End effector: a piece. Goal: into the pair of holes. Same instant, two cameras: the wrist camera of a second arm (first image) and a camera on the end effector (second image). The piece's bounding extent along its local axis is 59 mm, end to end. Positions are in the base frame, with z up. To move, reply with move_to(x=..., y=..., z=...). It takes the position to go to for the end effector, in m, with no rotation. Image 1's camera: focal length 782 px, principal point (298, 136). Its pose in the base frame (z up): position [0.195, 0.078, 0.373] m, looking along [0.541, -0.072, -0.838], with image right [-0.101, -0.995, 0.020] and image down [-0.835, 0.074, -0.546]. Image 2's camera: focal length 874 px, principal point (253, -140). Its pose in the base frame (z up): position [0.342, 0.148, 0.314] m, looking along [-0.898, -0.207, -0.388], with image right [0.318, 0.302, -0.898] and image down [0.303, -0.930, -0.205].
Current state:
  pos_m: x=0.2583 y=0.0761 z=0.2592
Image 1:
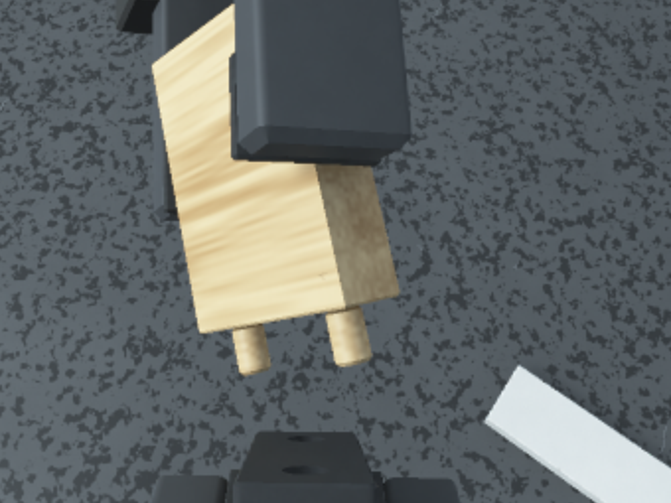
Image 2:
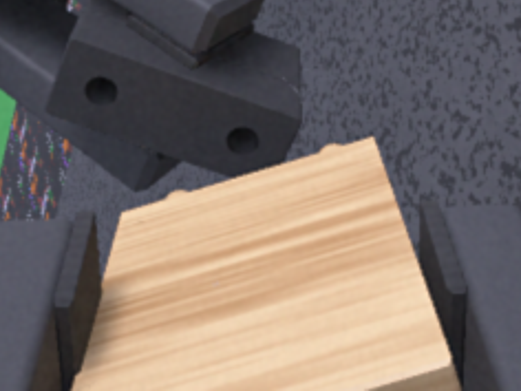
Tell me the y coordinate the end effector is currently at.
0.0761

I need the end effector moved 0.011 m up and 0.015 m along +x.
move_to(x=0.2733, y=0.0761, z=0.2702)
